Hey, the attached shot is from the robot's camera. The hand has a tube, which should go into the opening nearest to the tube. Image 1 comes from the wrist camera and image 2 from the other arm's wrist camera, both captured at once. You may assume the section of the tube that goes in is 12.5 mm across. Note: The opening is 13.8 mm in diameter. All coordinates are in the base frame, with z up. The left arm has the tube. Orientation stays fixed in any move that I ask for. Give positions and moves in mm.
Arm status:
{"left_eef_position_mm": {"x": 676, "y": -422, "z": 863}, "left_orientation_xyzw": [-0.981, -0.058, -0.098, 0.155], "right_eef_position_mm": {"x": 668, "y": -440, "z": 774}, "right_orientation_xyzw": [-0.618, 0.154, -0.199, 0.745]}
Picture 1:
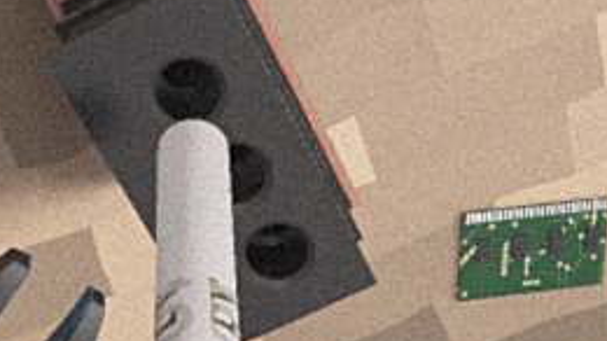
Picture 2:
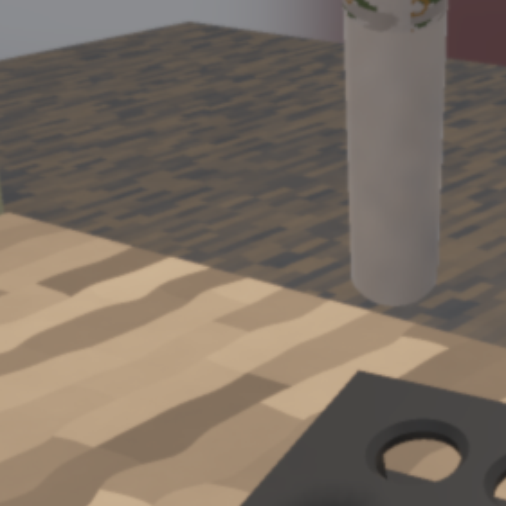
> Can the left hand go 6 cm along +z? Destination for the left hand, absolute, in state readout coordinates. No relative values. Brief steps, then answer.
Now at {"x": 676, "y": -422, "z": 863}
Move by {"x": 0, "y": 0, "z": 60}
x: 676 + 0 = 676
y: -422 + 0 = -422
z: 863 + 60 = 923
Answer: {"x": 676, "y": -422, "z": 923}
